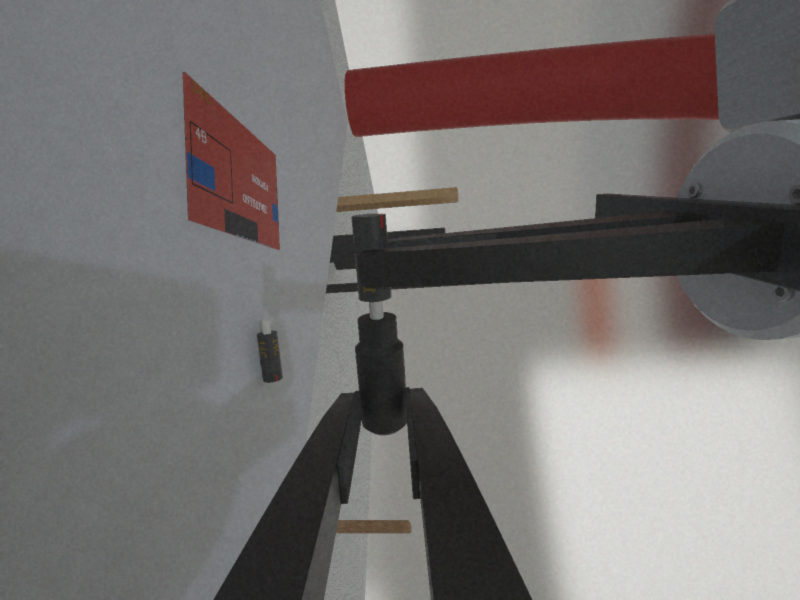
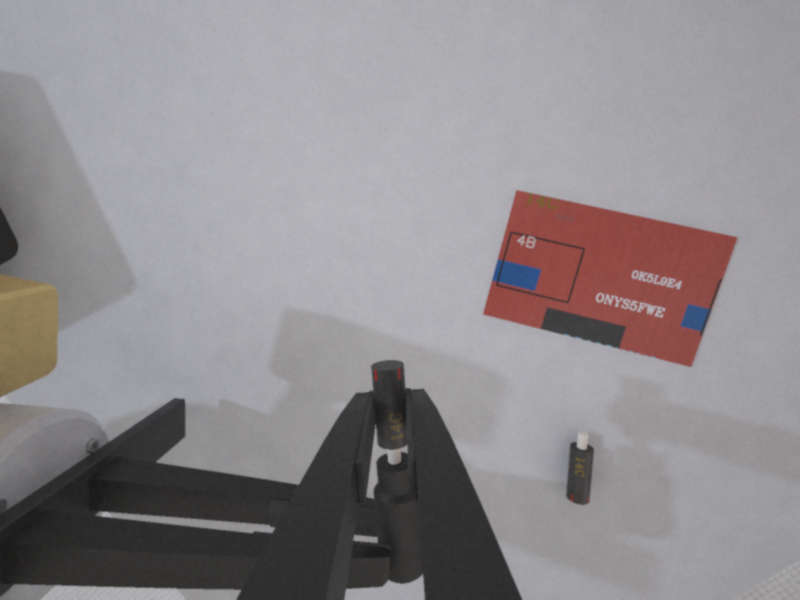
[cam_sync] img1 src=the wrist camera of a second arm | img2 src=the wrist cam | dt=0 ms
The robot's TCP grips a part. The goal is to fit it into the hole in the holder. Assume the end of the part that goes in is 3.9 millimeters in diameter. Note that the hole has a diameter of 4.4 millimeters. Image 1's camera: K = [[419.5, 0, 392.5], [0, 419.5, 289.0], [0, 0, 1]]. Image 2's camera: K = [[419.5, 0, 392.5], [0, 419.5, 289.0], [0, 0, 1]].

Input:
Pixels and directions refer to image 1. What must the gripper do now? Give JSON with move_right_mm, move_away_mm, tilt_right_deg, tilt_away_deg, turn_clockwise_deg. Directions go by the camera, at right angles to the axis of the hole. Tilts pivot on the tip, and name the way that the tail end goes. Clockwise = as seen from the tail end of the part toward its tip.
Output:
{"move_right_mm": 0.0, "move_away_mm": 0.1, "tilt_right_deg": 0, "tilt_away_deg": 0, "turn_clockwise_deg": 0}
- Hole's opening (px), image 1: [376, 317]
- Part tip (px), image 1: [376, 317]
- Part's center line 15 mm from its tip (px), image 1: [372, 266]
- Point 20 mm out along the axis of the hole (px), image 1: [371, 249]
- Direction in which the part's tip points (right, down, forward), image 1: [0.07, 0.96, 0.26]
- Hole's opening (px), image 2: [395, 461]
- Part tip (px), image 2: [394, 461]
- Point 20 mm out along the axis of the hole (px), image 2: [390, 396]
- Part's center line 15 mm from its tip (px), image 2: [391, 412]
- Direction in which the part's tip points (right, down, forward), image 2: [0.07, 0.99, 0.13]
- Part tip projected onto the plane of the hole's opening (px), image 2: [394, 461]
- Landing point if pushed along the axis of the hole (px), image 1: [376, 318]
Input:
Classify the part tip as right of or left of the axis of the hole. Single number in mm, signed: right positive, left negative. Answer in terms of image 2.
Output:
-0.1
